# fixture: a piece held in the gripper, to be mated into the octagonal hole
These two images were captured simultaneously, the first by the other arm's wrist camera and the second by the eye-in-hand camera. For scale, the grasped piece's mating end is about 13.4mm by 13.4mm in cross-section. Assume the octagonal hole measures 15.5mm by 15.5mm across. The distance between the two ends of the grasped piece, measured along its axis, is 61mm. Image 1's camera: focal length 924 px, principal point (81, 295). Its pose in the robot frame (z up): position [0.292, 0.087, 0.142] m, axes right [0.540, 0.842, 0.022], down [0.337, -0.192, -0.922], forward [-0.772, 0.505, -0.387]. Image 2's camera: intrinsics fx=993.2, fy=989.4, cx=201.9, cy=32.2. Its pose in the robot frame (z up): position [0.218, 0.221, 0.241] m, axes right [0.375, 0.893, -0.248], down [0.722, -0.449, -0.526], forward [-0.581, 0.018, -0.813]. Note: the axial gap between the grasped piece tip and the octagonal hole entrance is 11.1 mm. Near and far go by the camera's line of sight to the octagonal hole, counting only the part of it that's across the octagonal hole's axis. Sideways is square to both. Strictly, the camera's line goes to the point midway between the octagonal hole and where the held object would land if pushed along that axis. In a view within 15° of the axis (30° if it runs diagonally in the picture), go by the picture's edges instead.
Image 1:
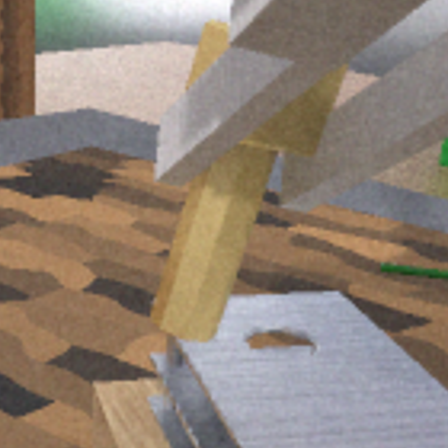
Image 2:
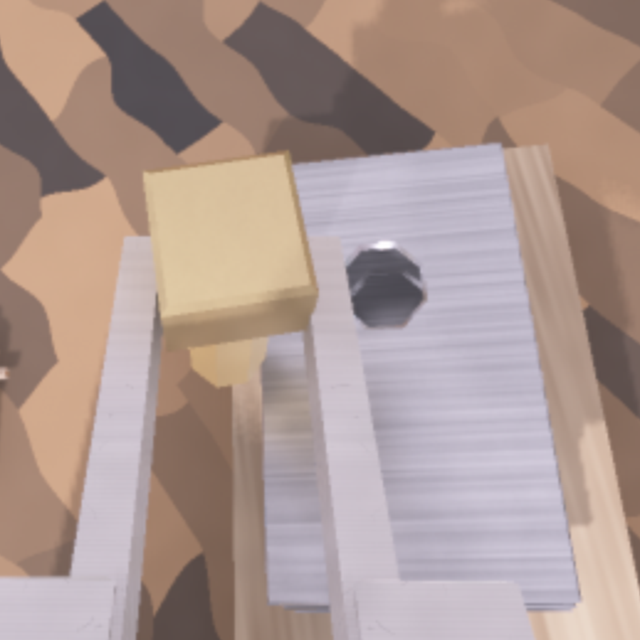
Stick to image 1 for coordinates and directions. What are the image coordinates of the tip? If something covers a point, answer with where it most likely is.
(182, 327)
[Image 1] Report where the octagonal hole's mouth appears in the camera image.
(281, 341)
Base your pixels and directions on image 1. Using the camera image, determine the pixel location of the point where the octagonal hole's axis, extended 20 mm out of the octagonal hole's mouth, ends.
(290, 260)
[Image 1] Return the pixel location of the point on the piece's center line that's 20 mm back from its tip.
(211, 239)
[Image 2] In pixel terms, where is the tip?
(226, 348)
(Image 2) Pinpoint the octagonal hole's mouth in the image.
(380, 285)
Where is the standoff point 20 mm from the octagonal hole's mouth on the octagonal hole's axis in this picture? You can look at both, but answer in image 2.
(369, 249)
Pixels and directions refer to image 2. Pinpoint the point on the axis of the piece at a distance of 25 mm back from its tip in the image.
(226, 307)
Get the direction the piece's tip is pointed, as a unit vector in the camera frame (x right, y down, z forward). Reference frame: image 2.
[0.02, 0.53, 0.85]
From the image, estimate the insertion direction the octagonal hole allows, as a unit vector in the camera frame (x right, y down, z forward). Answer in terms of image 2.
[0.25, 0.53, 0.81]
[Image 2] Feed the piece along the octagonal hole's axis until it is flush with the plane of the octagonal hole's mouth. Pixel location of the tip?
(239, 363)
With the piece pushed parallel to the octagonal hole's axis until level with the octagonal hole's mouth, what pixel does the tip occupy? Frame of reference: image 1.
(179, 374)
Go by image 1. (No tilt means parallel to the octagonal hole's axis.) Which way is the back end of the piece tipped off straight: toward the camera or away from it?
The back end is tipped away from the camera.
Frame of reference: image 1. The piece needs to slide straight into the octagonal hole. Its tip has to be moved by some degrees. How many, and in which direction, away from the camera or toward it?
4.1 degrees, away from the camera.
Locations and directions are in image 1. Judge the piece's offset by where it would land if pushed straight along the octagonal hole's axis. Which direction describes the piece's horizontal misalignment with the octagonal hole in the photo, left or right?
Left
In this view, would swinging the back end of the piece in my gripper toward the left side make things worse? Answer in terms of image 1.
No
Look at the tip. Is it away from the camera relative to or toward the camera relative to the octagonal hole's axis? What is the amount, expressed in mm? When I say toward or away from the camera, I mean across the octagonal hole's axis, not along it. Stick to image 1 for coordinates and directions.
22.3 mm toward
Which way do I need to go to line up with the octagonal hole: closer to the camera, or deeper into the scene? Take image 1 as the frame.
Deeper into the scene.
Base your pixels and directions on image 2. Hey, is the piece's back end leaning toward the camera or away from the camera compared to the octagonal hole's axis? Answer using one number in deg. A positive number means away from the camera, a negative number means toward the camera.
-6.6
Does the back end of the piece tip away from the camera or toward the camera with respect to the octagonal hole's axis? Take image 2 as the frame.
toward
